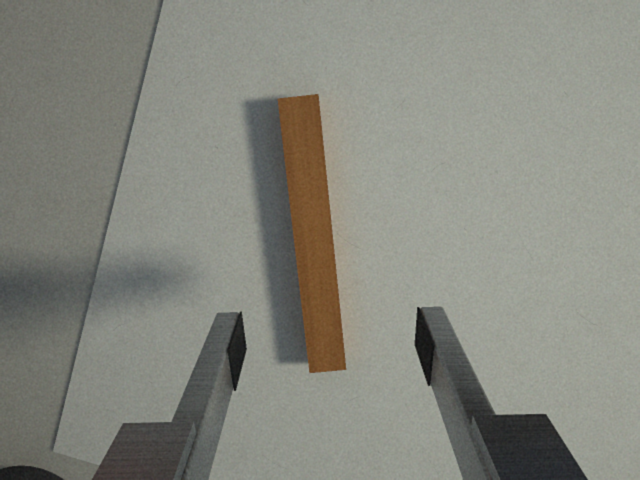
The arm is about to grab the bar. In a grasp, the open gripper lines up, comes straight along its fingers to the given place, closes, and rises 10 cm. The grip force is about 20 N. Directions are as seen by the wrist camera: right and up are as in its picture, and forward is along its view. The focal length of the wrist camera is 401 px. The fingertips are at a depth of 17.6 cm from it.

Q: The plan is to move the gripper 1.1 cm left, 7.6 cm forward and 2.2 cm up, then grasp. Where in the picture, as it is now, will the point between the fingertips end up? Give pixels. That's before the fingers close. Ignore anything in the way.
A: (308, 265)

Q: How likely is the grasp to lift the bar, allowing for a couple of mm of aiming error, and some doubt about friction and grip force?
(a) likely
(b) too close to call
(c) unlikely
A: a
